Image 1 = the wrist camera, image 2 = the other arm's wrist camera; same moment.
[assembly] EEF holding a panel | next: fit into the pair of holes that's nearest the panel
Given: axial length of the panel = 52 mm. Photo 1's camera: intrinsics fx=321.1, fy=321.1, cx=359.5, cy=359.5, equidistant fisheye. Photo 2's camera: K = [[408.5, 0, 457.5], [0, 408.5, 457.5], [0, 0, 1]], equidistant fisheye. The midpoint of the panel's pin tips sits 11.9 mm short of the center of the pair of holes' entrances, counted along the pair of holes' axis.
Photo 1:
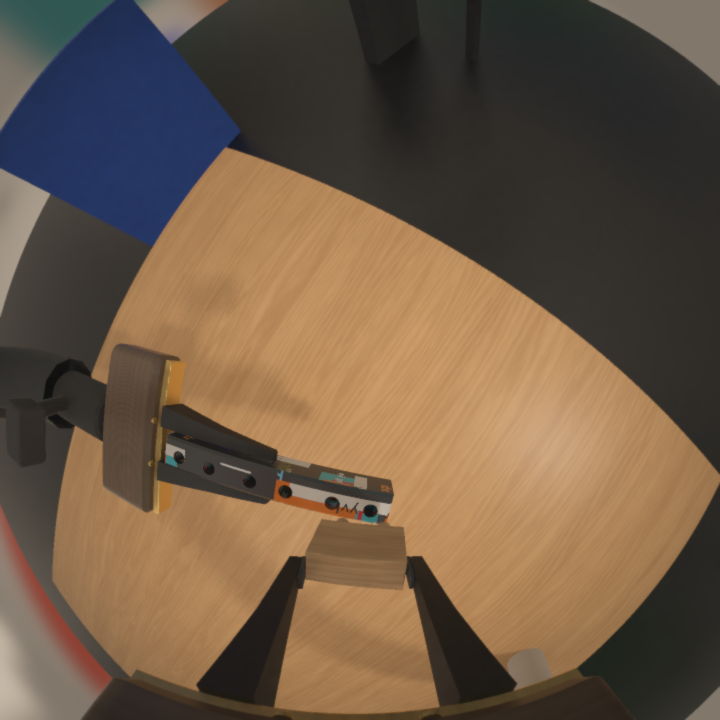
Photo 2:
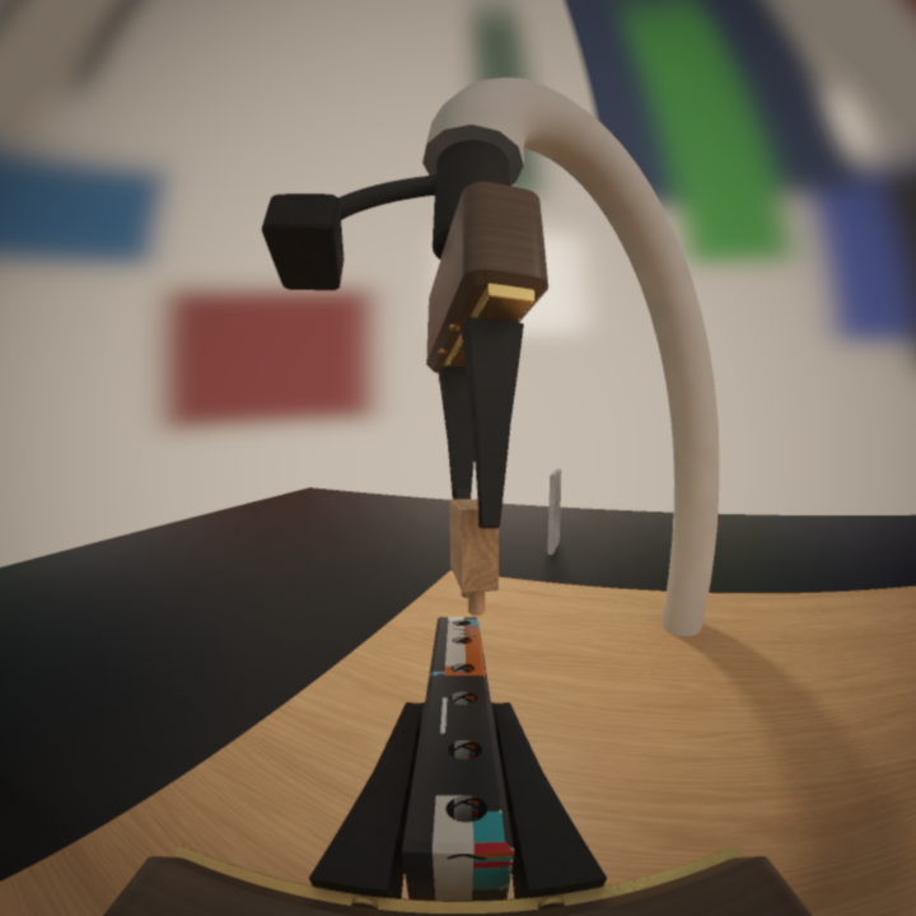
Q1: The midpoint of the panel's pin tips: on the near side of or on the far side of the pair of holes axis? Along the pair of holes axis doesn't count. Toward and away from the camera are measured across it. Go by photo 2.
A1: far side

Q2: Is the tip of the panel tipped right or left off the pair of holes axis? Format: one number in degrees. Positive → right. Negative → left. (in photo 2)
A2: 1

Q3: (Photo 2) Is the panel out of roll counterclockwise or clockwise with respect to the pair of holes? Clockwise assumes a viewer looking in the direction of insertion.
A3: counterclockwise

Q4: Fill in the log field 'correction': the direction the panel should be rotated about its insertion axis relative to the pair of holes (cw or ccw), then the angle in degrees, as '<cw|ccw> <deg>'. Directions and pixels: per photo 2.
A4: cw 8

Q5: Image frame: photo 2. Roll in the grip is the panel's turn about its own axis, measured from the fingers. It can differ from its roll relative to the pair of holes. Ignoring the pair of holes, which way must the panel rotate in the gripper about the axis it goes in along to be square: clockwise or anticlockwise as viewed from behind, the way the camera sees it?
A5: anticlockwise

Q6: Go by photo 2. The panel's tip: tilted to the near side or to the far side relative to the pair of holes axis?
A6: far side

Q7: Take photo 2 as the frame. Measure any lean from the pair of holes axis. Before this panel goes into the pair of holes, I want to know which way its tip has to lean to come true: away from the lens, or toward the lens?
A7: Toward the lens
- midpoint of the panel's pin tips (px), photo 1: (363, 525)
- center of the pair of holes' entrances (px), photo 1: (351, 507)
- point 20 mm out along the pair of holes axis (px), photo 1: (349, 521)
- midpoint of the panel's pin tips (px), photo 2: (472, 603)
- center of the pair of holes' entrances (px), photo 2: (461, 631)
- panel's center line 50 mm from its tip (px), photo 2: (471, 508)
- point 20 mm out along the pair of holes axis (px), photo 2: (462, 593)
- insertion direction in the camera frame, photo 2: [0.00, 1.00, -0.06]
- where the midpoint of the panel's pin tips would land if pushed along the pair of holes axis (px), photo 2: (472, 625)
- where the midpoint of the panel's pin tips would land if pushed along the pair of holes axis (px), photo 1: (363, 517)
